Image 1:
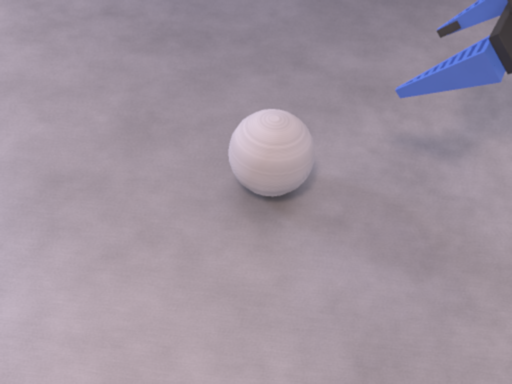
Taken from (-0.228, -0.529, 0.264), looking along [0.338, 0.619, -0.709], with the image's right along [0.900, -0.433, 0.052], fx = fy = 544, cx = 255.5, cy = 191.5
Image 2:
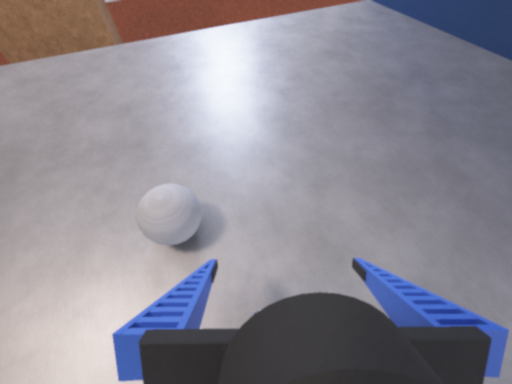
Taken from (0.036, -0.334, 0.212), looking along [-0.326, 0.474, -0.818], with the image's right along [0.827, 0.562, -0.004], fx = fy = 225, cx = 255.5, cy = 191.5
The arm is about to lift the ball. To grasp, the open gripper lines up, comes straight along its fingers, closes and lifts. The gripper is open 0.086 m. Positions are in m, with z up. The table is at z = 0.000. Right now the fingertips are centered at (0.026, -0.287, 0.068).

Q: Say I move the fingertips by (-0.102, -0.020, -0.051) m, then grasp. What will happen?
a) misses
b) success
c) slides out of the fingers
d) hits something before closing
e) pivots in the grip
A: c

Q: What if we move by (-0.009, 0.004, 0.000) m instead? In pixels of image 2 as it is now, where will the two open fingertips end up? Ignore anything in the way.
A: (211, 251) and (341, 250)

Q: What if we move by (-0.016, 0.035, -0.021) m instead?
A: (234, 225) and (339, 224)

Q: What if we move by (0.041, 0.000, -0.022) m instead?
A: (271, 309) and (401, 308)
